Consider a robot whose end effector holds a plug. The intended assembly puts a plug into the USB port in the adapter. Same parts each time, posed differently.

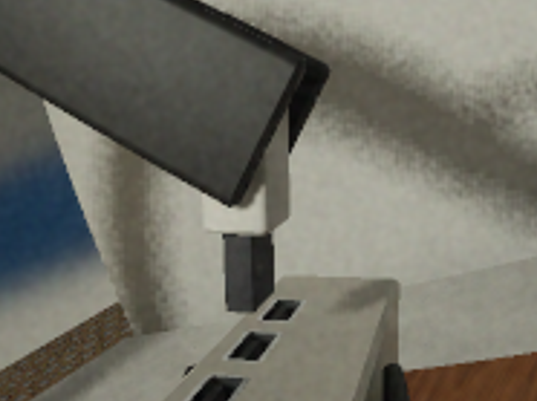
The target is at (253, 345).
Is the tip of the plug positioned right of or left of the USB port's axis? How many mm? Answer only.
0 mm
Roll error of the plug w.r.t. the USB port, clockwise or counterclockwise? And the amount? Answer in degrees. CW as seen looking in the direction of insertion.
0.0°
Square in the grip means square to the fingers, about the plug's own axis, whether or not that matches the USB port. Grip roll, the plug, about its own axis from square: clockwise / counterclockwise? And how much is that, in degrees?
0.0°

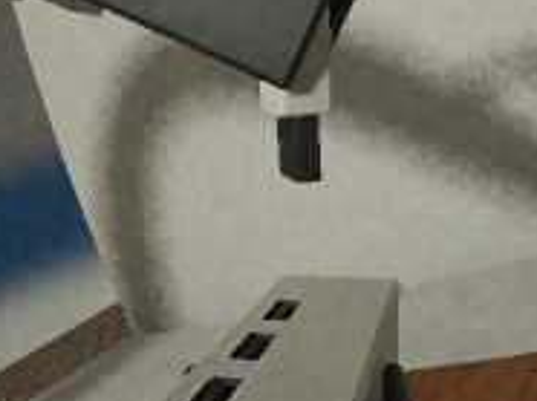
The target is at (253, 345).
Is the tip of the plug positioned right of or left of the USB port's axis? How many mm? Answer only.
Right, 9 mm
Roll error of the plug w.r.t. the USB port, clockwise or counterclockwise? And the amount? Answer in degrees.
Counterclockwise, 30.2°
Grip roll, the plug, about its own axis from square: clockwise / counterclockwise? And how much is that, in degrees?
Counterclockwise, 30.1°
